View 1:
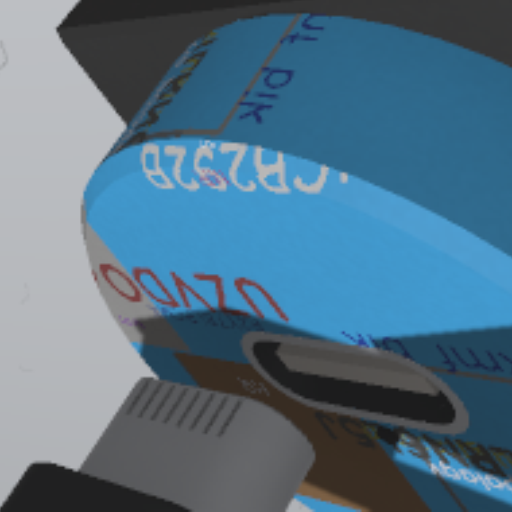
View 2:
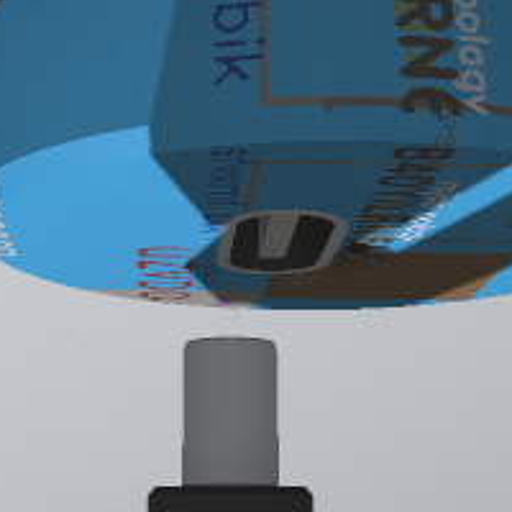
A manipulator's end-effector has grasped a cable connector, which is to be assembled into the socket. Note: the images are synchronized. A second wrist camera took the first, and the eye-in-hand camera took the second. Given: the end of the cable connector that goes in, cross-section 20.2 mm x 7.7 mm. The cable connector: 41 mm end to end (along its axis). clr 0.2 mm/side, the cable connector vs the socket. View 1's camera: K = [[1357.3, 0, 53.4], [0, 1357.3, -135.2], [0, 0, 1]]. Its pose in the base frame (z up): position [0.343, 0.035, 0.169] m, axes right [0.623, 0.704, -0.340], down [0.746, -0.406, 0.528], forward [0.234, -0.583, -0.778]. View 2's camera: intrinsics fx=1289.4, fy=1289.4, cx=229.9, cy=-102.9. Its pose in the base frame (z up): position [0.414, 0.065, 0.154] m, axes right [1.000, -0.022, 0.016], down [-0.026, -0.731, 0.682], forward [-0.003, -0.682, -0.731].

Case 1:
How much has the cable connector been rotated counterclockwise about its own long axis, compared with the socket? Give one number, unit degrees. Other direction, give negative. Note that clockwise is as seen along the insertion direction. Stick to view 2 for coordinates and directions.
3
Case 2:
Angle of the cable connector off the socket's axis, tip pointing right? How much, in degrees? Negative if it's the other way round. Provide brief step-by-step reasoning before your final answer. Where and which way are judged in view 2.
Tip at (230, 352)
10 mm back along its center line: (230, 478)
If it were straight, that would be at (230, 477)
The difference has a component of 0.1 px left
At about 11.94 px/mm, that's 0.1 / 11.94 = 0.0 mm
Its rear end leans asin(0.0 / 10) = 0° that way
So: 0
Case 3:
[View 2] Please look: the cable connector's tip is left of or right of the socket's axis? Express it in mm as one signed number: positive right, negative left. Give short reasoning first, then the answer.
Tip at (230, 352), socket at (279, 244)
Gap along the axis ≈ 7.8 mm
Pushed straight in, it lands at (230, 262)
Its miss has a component of 48.7 px left
Scale that way ≈ 11.37 px/mm
Offset = 48.7 / 11.37 = 4.3 mm
So: -4.3
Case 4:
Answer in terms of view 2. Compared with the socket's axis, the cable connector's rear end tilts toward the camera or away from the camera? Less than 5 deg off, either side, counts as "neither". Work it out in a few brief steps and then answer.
If it were straight, the cable connector would be seen about 81° from end-on
It's seen about 83° from end-on
Its rear end leans 83 - 81 = 2° away from the camera, so its tip points toward the camera
So: neither
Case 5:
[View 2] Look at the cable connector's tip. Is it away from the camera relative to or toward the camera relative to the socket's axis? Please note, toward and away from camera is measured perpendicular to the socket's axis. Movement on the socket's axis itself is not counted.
Away
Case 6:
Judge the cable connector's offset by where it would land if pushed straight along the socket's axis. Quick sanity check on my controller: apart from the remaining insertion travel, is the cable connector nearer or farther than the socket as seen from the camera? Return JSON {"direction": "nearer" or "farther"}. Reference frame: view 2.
{"direction": "farther"}
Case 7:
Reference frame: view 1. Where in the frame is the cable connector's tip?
(222, 415)
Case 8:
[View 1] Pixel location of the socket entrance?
(348, 380)
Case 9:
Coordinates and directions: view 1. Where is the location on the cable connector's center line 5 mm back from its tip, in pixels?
(191, 466)
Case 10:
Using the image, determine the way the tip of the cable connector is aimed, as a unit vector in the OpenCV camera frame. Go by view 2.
[0.00, -0.90, 0.44]
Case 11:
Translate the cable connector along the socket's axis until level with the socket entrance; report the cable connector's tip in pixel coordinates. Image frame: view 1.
(266, 341)
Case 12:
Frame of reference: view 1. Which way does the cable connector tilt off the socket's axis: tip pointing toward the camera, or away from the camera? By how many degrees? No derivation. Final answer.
Toward, 2 deg
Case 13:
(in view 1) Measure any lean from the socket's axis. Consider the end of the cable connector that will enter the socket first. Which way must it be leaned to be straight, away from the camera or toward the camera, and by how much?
Away from the camera, 2°
